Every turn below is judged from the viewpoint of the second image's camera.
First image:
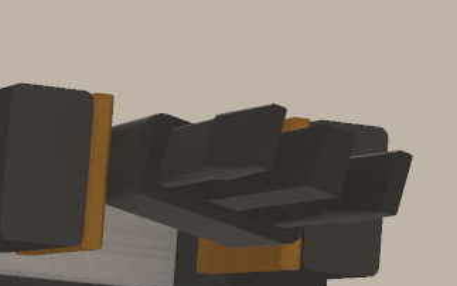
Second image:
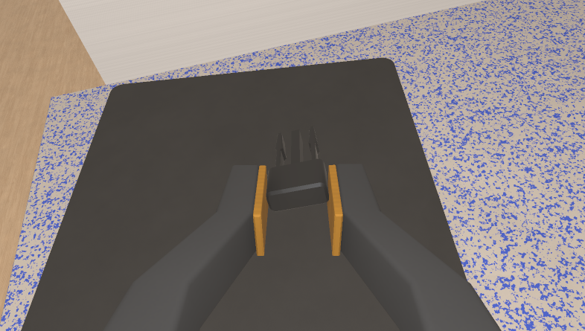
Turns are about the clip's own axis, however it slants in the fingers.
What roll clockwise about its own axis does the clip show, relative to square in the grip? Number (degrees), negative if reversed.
-13
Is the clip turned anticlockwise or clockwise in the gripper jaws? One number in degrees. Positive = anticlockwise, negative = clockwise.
+13
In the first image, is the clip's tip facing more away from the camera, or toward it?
Toward
